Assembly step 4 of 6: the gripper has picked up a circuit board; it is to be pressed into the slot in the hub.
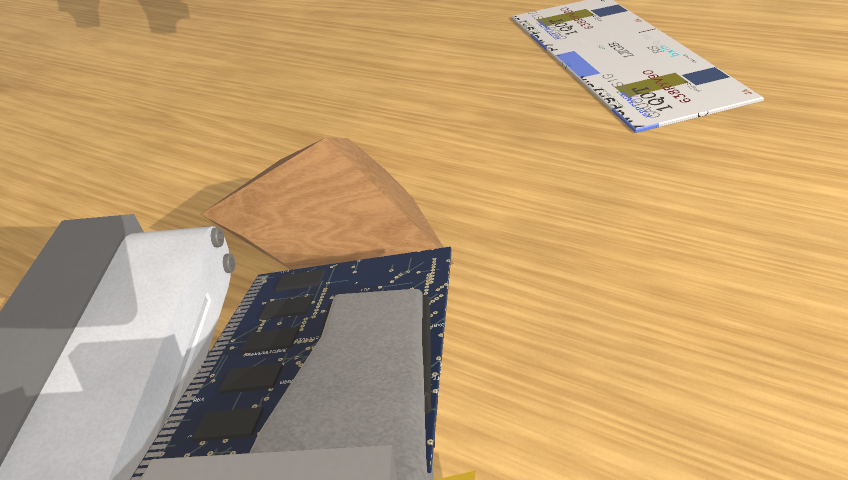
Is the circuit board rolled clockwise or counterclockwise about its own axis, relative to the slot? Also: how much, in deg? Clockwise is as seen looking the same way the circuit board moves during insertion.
14° clockwise

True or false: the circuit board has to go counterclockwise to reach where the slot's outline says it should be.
True.

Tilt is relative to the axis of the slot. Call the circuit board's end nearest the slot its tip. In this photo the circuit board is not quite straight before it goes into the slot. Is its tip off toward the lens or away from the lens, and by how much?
Away from the lens, 8°

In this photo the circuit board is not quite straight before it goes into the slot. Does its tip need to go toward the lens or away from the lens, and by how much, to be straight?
Toward the lens, 8°

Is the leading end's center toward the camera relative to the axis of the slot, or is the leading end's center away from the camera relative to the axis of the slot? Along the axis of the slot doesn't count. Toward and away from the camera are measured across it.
Away

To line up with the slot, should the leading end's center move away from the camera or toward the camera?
Toward

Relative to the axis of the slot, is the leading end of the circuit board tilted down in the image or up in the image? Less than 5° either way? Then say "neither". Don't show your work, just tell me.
neither

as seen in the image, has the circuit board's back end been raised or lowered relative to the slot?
it's been raised.

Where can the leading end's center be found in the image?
(206, 360)

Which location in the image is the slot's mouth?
(165, 424)

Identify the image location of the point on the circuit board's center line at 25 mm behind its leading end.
(300, 349)

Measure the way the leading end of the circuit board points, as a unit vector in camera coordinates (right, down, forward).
[-0.97, 0.15, 0.17]

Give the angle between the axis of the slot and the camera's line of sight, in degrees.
63

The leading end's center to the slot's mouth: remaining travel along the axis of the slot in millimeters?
5.7 mm

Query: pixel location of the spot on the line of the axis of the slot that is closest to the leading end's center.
(189, 423)

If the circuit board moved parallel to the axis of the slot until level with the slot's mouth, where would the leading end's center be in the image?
(184, 362)
